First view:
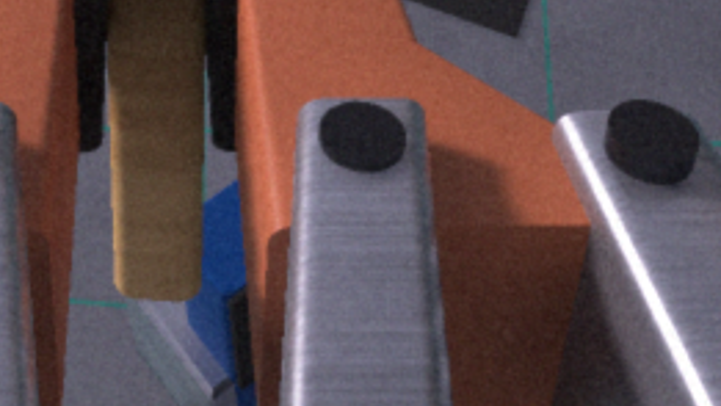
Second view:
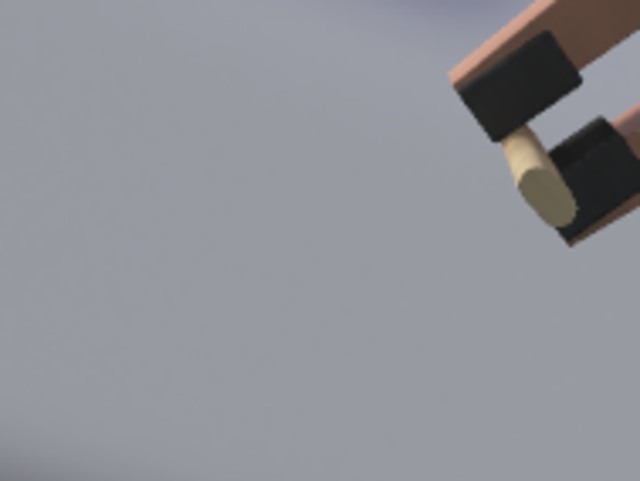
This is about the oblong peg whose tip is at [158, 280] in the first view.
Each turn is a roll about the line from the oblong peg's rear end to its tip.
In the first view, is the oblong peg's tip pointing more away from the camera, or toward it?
away
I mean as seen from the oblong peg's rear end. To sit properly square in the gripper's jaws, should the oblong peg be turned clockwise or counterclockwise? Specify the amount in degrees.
5° counterclockwise
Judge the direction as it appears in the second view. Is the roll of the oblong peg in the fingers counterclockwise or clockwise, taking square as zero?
counterclockwise
